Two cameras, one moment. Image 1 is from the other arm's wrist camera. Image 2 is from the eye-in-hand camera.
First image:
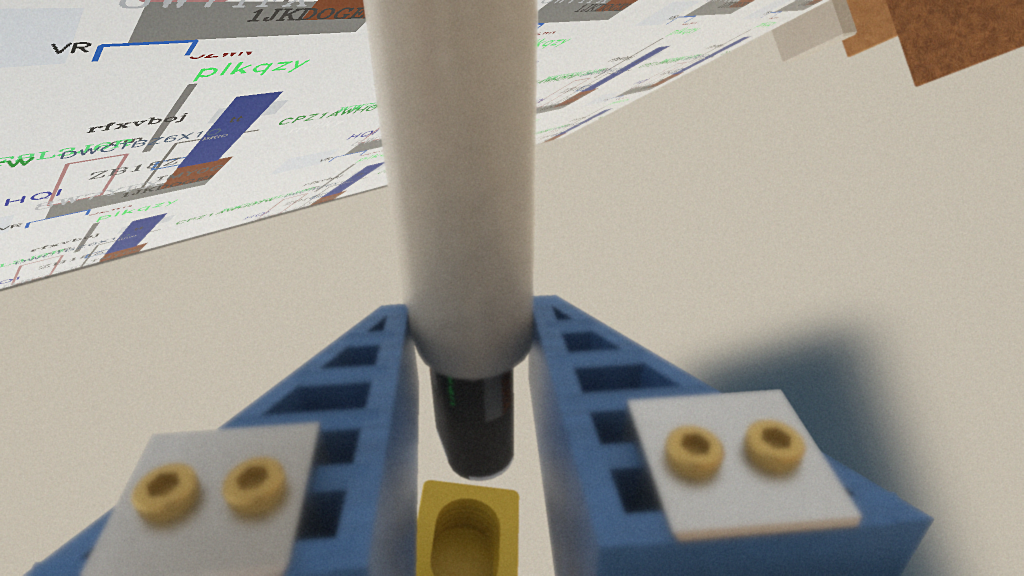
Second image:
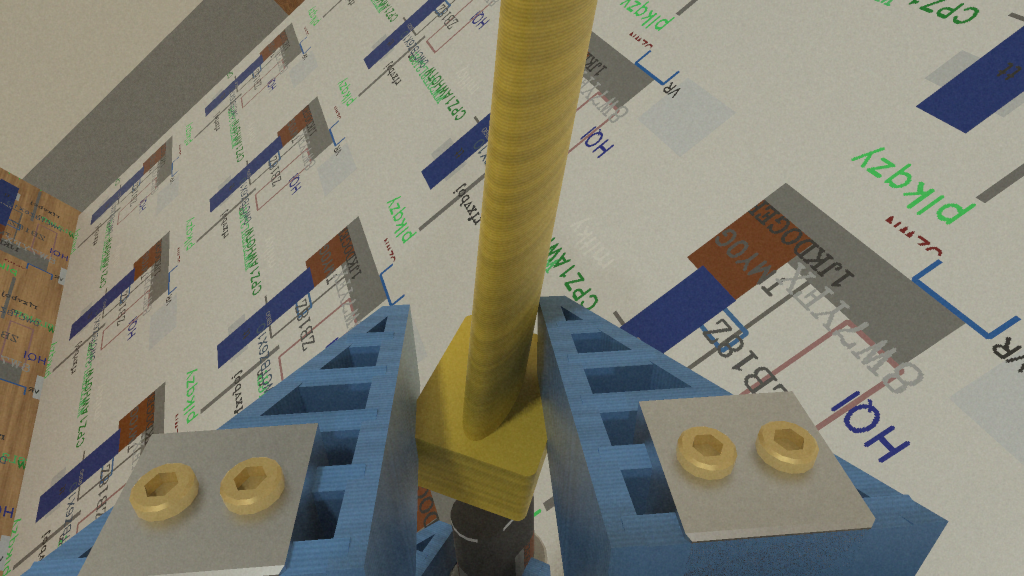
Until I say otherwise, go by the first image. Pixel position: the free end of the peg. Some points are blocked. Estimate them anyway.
(474, 444)
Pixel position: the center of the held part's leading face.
(466, 542)
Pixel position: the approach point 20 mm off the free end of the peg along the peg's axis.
(478, 507)
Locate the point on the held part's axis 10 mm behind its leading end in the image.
(461, 569)
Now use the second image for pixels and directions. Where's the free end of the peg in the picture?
(492, 494)
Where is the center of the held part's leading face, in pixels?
(489, 432)
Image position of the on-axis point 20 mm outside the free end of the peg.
(487, 431)
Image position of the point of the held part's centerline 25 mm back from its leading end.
(503, 336)
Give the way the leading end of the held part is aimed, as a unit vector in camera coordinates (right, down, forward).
[-0.11, 0.77, 0.63]
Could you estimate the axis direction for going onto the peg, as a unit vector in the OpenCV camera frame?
[0.04, 0.82, 0.57]
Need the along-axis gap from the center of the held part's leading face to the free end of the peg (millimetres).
25.6
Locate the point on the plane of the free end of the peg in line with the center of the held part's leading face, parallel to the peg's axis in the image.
(495, 514)
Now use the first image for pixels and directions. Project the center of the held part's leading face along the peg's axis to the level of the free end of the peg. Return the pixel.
(460, 463)
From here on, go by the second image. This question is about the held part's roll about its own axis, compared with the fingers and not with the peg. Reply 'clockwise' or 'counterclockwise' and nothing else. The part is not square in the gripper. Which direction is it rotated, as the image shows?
clockwise
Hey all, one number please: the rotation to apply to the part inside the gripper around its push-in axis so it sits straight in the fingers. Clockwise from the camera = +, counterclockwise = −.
-23°
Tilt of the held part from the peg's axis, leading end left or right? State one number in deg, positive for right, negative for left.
-8
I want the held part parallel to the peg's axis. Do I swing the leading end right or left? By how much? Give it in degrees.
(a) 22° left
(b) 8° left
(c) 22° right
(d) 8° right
d
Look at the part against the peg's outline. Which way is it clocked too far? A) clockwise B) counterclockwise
B
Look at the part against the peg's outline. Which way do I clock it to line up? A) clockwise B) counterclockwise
A
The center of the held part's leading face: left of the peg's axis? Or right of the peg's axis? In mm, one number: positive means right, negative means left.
0.4
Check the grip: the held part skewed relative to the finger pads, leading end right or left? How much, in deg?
7° left
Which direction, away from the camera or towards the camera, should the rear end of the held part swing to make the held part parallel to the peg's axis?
away
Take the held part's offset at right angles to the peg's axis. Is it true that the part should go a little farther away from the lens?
Yes
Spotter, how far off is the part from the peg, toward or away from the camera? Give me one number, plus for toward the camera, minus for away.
+5.2 mm
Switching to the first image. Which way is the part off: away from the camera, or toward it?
toward
